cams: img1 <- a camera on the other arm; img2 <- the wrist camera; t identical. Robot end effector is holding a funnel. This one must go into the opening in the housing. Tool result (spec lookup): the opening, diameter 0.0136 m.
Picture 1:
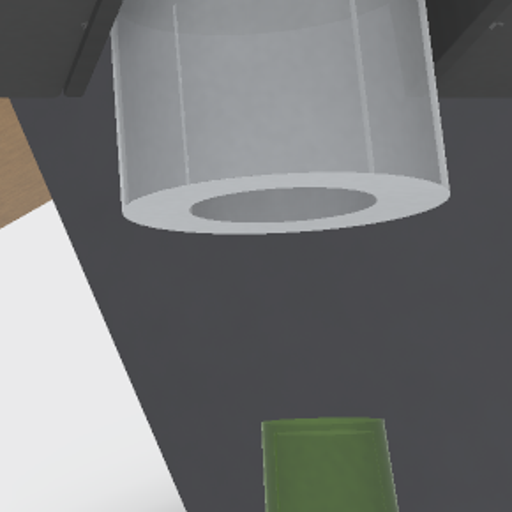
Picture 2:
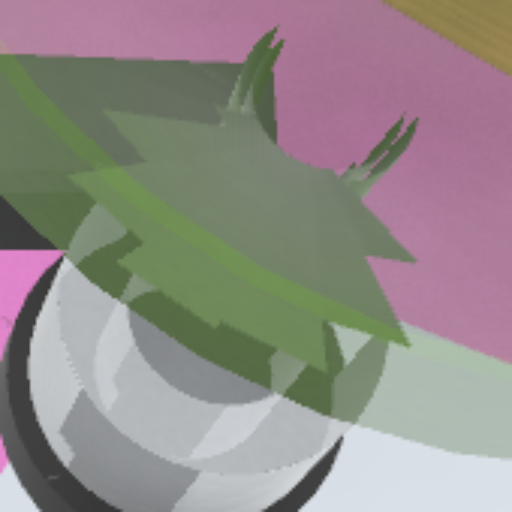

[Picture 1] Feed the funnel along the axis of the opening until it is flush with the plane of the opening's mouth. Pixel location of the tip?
[299, 202]
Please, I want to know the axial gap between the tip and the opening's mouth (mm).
15.8
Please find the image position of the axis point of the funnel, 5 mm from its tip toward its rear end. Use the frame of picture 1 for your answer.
[329, 494]
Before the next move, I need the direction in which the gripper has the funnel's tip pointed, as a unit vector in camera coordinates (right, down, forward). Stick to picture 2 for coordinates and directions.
[0.00, 0.40, 0.92]
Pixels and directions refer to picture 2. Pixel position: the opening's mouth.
[223, 311]
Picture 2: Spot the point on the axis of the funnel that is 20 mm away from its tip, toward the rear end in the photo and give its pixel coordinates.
[316, 117]
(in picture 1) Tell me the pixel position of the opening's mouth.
[281, 206]
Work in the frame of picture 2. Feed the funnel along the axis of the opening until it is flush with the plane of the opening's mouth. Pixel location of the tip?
[204, 297]
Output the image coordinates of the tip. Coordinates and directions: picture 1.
[321, 421]
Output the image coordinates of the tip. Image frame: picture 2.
[249, 227]
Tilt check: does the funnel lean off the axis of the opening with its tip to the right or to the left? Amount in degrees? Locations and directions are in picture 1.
0°
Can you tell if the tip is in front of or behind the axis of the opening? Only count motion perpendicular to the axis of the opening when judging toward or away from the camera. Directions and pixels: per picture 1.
In front
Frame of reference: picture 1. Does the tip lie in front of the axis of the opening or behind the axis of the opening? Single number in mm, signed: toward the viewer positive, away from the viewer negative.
0.9
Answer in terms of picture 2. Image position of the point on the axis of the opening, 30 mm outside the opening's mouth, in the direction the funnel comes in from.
[317, 169]
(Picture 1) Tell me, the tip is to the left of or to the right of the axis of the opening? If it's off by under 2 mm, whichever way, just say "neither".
neither
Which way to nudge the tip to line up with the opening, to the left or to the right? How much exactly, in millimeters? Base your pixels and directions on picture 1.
1.3 mm left
